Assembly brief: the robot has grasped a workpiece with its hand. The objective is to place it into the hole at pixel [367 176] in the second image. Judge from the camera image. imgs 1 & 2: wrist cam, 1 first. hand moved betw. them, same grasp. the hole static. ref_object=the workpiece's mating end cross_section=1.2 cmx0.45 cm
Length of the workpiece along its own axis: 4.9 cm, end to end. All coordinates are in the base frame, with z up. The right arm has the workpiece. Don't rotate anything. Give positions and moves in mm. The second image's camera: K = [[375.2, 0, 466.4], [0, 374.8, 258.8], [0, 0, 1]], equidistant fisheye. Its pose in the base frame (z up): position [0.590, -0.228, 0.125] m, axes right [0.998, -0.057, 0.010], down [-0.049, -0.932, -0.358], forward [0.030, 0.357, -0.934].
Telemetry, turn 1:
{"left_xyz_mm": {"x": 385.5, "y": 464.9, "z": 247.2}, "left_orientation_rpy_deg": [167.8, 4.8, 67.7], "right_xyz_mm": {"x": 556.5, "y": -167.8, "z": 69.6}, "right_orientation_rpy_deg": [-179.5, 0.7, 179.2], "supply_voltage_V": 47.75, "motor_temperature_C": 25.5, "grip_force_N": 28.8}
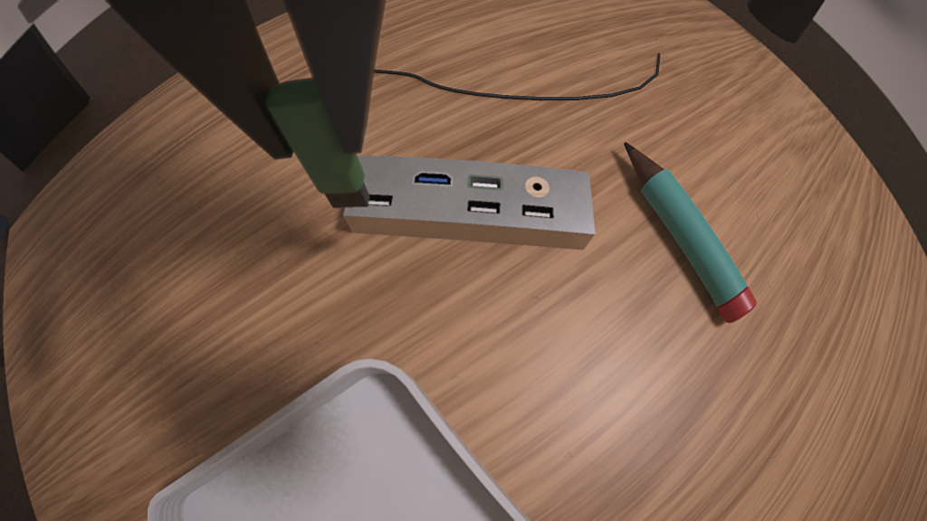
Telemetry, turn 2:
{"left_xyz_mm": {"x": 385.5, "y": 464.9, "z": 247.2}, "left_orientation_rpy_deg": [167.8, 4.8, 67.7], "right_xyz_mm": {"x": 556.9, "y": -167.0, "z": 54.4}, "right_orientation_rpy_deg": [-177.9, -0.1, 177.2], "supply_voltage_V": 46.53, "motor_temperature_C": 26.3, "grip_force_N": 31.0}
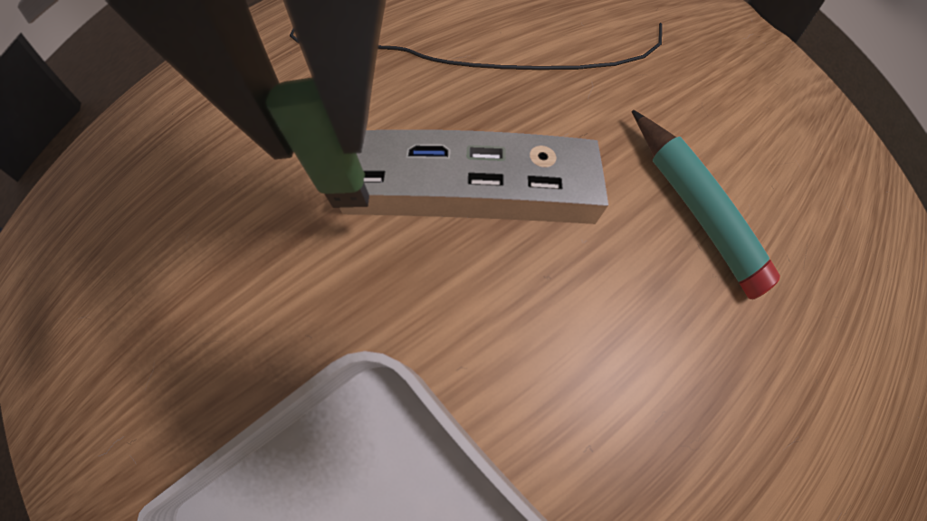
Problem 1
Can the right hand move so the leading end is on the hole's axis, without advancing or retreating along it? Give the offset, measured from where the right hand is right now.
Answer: {"x": 2.5, "y": 15.2, "z": 0.0}

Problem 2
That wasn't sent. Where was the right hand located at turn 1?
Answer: {"x": 556.5, "y": -167.8, "z": 69.6}

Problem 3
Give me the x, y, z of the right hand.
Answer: {"x": 556.9, "y": -167.0, "z": 54.4}

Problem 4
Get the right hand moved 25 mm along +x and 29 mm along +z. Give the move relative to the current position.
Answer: {"x": 25.0, "y": 0.0, "z": 29.0}
